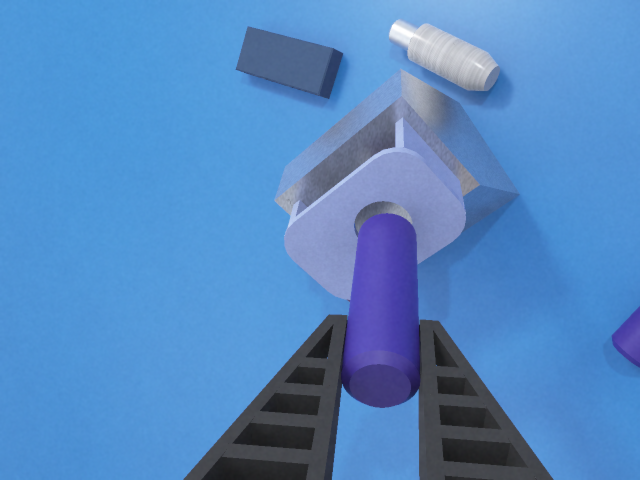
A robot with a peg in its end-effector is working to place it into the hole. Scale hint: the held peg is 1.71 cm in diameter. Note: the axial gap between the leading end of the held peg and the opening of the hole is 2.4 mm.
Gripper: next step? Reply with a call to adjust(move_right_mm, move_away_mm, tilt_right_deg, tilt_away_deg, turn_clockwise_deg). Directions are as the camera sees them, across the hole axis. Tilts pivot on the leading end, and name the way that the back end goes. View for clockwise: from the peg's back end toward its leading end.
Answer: adjust(-1.3, -1.3, 1, 1, 0)
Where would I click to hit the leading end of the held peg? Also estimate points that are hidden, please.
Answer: (387,234)
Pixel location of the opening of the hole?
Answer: (383,226)
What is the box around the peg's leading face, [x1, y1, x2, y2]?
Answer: [365, 215, 409, 253]
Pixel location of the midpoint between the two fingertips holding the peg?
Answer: (382,327)
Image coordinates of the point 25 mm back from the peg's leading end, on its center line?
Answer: (384,285)
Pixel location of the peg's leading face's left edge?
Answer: (365,234)
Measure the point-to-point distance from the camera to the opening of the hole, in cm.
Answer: 18.1 cm
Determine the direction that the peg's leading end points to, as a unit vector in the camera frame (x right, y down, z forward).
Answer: [0.11, -0.55, 0.83]
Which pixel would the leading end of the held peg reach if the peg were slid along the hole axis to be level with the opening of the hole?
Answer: (387,230)
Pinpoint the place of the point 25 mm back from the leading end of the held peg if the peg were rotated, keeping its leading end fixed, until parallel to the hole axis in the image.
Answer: (386,286)
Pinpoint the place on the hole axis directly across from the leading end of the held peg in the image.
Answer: (383,230)
